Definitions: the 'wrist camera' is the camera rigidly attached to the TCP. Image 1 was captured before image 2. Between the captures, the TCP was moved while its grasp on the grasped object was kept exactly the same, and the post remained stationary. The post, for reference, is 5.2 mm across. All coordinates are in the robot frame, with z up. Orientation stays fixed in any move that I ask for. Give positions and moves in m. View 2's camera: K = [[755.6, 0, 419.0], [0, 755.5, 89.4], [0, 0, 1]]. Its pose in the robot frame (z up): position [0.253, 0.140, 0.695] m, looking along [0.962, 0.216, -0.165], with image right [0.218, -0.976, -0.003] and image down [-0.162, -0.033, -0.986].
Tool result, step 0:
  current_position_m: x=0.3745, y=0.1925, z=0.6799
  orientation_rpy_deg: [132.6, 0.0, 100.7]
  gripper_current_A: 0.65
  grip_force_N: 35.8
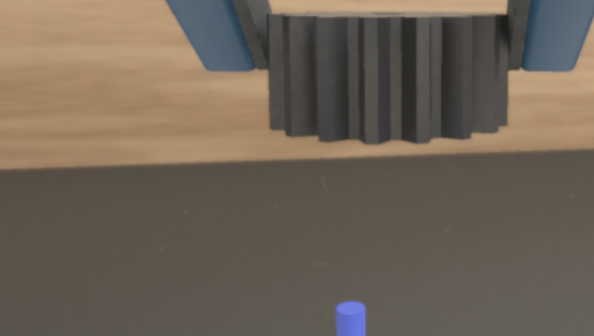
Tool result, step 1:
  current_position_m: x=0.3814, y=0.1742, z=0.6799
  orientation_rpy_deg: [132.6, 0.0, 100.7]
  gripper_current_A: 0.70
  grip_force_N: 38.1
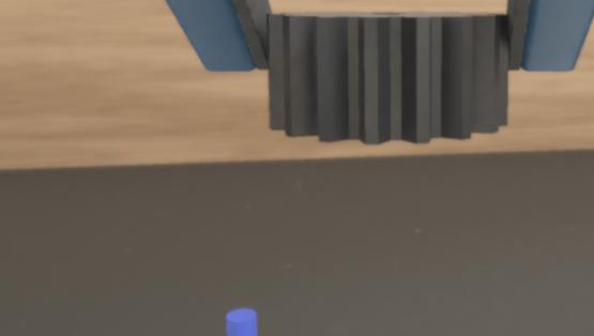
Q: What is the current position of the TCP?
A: x=0.3814, y=0.1742, z=0.6799
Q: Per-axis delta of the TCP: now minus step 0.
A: x=0.0069, y=-0.0183, z=0.0000
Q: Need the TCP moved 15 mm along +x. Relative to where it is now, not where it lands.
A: x=0.0150, y=0.0000, z=0.0000
